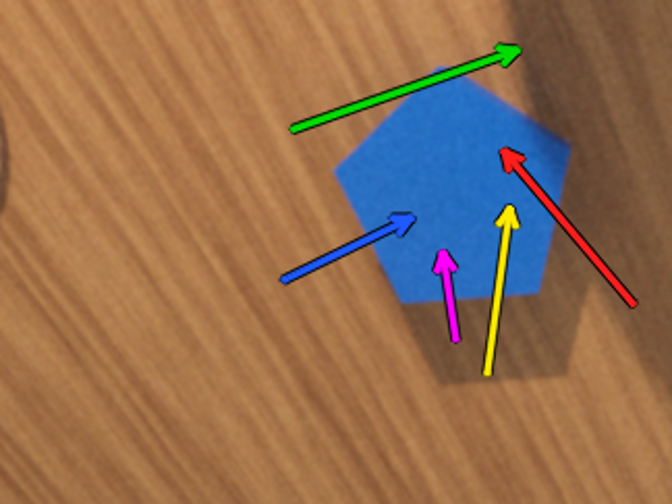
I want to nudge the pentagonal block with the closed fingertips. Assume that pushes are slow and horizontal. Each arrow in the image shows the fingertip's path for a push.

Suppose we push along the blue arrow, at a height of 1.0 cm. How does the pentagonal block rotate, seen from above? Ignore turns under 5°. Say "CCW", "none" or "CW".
none

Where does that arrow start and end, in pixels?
From [284, 279] to [411, 218]
